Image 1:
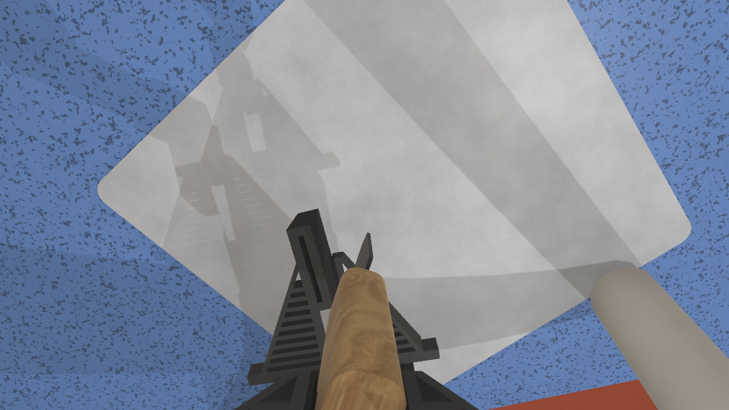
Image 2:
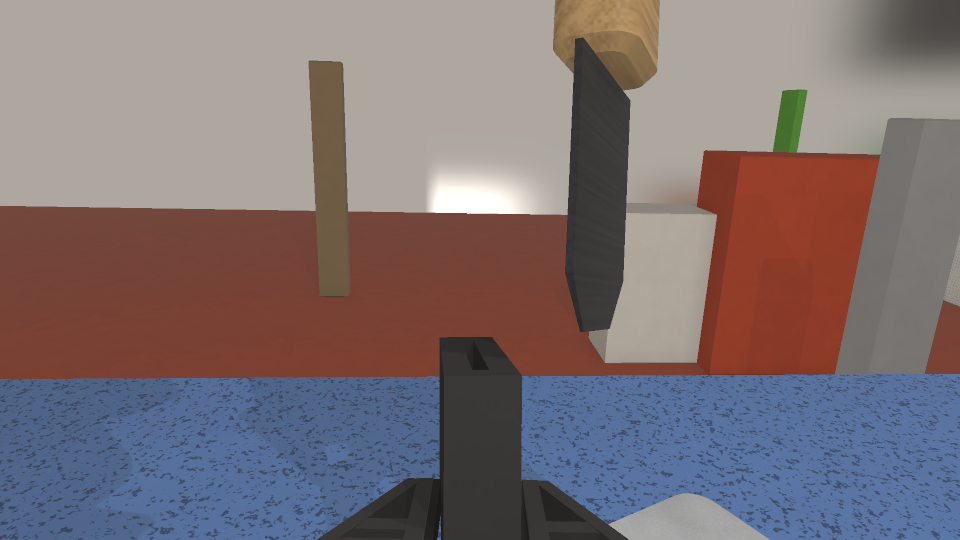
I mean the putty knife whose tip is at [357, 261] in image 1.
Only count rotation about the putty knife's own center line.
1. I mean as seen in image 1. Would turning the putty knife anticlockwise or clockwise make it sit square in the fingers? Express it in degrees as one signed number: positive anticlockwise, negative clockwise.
18
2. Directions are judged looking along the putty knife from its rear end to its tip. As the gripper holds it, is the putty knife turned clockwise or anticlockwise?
Clockwise
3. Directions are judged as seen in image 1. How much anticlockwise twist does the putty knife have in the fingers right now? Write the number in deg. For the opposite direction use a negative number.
-18
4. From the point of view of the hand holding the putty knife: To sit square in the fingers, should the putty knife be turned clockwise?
No
